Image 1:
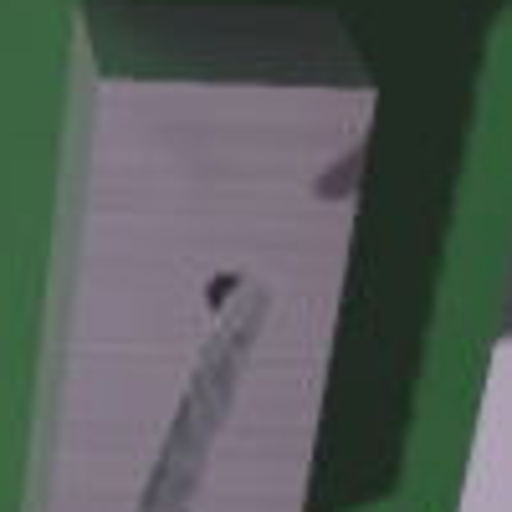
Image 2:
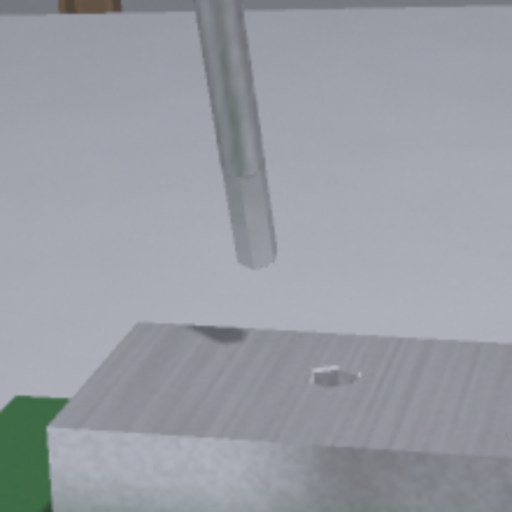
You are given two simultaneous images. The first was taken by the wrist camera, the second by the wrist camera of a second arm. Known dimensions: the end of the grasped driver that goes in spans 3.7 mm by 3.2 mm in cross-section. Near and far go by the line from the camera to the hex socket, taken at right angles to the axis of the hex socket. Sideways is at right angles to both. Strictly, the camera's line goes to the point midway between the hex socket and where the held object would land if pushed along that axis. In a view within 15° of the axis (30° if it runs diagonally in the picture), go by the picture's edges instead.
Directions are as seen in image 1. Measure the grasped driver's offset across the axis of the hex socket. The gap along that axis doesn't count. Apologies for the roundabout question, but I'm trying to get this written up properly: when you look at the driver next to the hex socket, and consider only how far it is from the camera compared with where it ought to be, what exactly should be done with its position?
Move it farther from the camera
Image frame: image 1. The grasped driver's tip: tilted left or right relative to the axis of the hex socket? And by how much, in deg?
right, 18°
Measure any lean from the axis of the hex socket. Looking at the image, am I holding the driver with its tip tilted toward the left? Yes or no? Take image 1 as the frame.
No
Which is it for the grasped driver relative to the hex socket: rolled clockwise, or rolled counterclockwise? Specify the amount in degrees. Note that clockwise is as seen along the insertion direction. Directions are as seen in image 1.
Can't tell exactly from this view: somewhere between 14° clockwise and 16° counterclockwise. A closer look or another angle would help.
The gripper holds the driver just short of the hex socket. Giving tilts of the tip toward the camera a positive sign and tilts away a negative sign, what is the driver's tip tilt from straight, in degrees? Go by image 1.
-9°
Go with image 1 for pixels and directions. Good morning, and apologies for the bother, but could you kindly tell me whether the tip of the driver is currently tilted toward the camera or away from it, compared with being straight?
Away
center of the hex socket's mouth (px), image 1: x=229, y=293
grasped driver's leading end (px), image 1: x=250, y=293
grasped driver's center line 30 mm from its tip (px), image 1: x=178, y=471
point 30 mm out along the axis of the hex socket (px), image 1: x=291, y=480
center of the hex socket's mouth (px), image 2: x=333, y=376
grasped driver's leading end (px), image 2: x=257, y=258
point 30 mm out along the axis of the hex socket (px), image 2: x=327, y=39
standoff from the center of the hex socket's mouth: 10.9 mm
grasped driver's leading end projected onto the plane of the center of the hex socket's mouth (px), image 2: x=261, y=375
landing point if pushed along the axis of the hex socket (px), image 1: x=228, y=233
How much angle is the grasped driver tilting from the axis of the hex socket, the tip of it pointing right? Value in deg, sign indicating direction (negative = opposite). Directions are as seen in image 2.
5
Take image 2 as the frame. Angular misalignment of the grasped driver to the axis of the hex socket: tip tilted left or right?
right
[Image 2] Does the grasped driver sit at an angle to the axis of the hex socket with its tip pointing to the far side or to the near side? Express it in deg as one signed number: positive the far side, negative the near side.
20
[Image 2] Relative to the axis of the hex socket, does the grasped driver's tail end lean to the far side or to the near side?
near side
